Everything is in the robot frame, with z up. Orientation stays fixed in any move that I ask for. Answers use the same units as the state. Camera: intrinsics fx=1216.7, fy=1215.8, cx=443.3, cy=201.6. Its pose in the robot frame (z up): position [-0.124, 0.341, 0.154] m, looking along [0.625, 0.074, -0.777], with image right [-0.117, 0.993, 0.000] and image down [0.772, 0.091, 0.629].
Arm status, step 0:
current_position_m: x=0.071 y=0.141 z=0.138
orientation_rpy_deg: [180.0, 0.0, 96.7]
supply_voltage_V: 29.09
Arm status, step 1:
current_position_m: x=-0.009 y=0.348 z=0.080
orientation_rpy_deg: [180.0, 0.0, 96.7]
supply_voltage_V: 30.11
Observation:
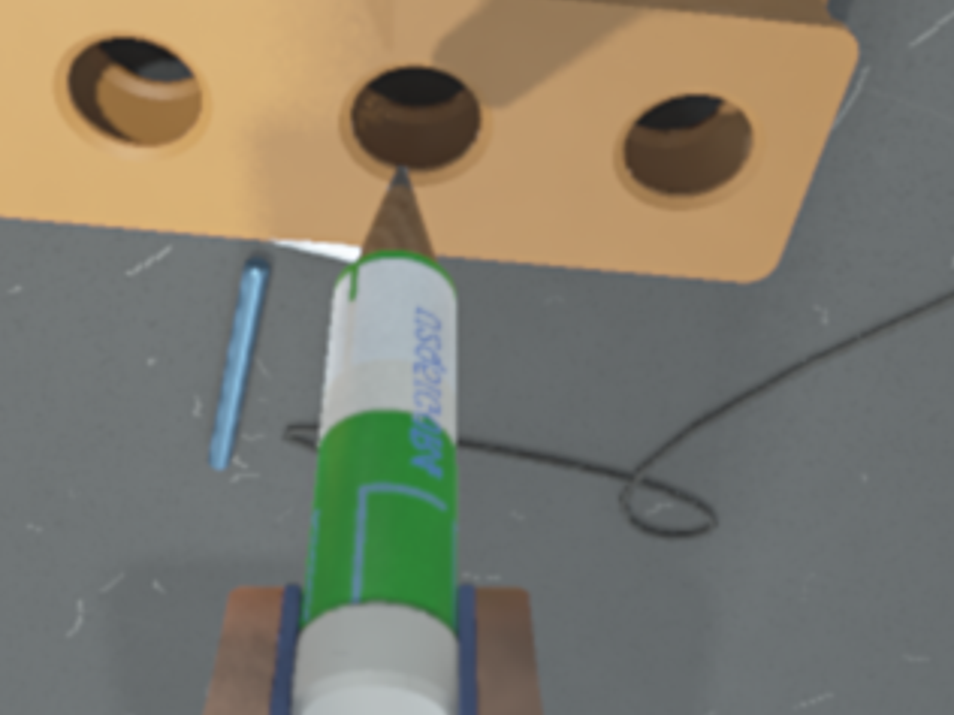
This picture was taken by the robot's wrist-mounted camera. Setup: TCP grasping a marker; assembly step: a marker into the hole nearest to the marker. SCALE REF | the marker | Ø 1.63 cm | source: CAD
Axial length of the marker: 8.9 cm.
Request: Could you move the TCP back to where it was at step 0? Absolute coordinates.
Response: x=0.071 y=0.141 z=0.138
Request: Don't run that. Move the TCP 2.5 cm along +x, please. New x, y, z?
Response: x=0.016 y=0.348 z=0.080
